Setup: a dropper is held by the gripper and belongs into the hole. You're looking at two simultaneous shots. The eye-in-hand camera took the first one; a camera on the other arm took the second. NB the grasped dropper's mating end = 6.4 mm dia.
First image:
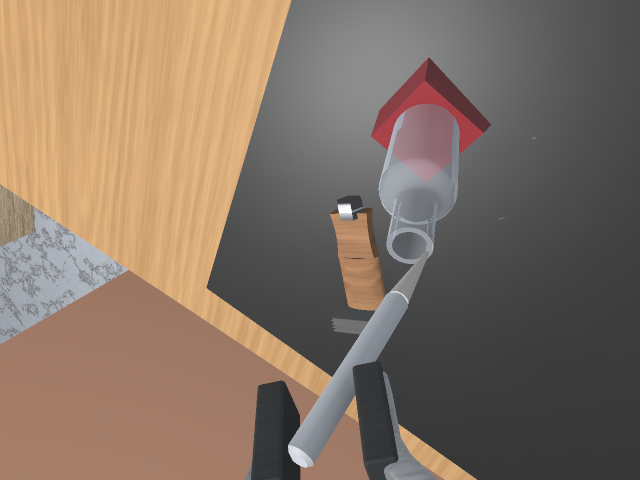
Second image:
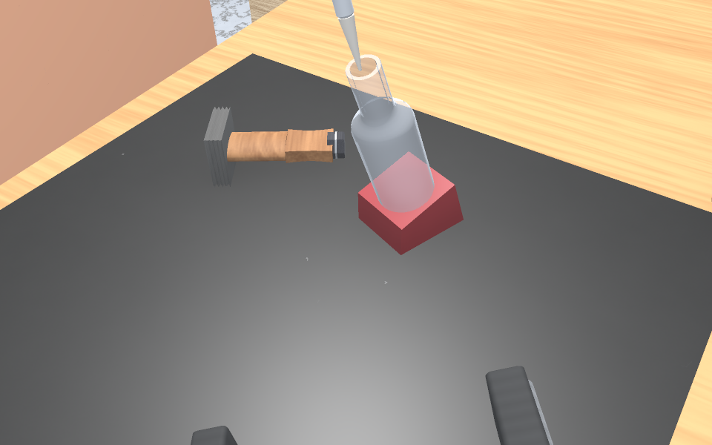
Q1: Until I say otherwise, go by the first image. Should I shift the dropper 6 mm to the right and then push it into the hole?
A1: Not yet. That move goes the wrong way. Swing the dropper's rear end 18° to the right and 4° nearer to the camera, pivoting on its tip. Move the dropper 6 mm to the left. Then push it straight in.
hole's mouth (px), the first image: (409, 246)
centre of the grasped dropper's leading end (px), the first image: (427, 252)
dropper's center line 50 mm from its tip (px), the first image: (352, 371)
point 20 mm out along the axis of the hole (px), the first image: (403, 287)
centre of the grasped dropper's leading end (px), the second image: (360, 70)
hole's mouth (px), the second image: (363, 67)
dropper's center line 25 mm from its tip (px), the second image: (344, 9)
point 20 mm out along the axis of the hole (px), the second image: (349, 28)
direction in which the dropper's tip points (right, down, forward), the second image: [0.25, 0.80, 0.55]
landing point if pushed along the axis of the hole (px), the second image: (362, 77)
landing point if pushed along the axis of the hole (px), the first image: (428, 245)

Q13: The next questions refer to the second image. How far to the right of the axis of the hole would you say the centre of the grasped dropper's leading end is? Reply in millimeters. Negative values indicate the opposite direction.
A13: -1

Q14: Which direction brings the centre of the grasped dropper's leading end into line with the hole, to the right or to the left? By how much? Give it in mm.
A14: right, 1 mm
